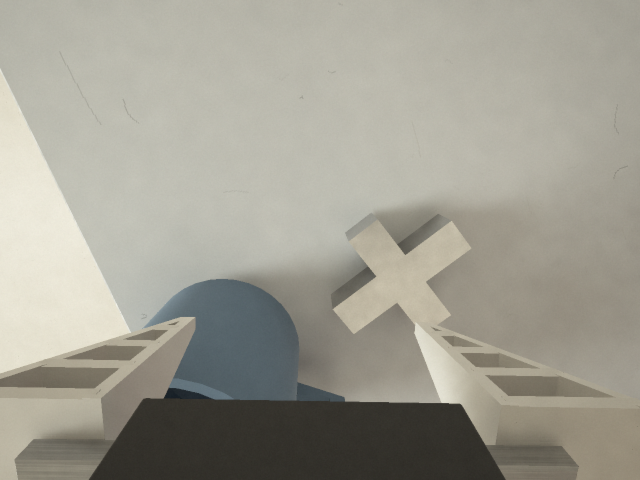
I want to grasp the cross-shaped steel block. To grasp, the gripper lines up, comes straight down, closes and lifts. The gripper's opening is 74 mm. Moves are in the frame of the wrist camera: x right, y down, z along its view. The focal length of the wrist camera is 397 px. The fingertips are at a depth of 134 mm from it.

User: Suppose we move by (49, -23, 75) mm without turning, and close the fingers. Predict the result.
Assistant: It's held firmly, and lifts cleanly.

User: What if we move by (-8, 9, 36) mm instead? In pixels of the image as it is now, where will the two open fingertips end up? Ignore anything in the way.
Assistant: (204, 325) and (377, 329)

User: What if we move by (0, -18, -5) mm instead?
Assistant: (190, 268) and (418, 274)

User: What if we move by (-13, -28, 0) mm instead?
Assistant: (156, 239) and (376, 245)

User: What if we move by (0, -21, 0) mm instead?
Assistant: (195, 260) and (415, 266)
